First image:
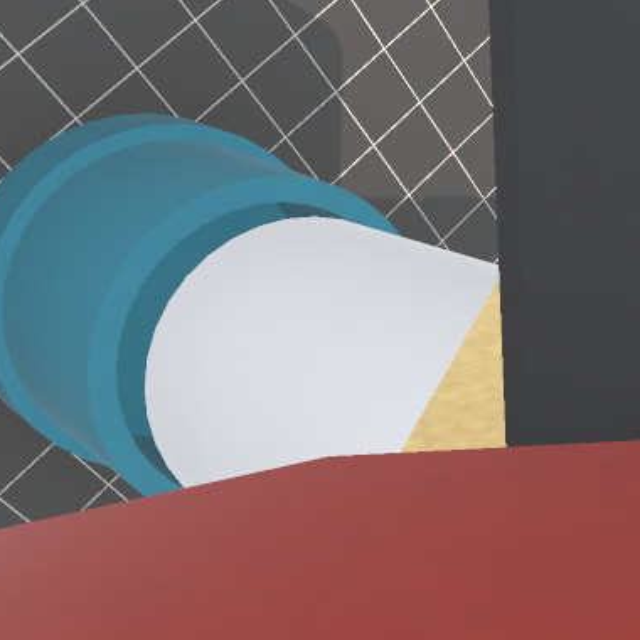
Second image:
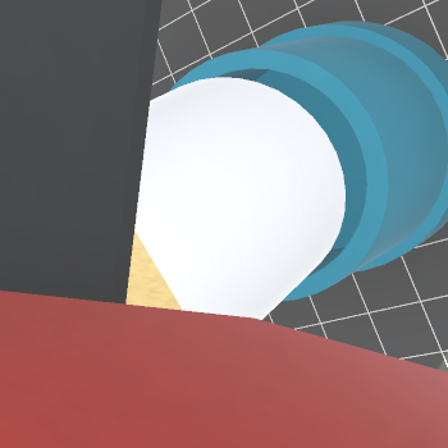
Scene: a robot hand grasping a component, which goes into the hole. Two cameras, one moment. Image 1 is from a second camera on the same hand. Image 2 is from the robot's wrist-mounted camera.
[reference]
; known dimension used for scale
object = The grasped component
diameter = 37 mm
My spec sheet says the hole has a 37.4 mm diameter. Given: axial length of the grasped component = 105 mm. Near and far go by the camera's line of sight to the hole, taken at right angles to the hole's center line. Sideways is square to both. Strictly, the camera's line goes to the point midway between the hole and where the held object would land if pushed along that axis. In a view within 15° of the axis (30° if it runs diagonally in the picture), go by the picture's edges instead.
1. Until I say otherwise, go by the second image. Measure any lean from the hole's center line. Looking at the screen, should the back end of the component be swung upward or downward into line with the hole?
upward
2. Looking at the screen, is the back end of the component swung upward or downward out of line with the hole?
downward
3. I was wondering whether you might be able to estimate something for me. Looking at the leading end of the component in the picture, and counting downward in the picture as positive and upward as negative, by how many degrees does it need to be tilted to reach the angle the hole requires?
+7°
